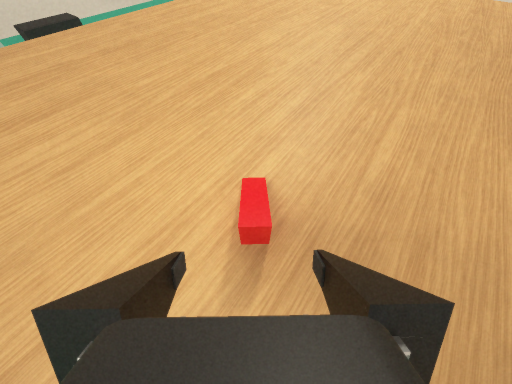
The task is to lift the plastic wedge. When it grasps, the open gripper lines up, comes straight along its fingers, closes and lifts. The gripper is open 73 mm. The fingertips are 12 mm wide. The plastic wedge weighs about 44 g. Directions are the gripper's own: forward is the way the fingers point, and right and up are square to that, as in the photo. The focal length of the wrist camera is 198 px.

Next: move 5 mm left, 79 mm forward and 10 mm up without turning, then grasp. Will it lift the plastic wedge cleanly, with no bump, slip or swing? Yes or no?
Yes
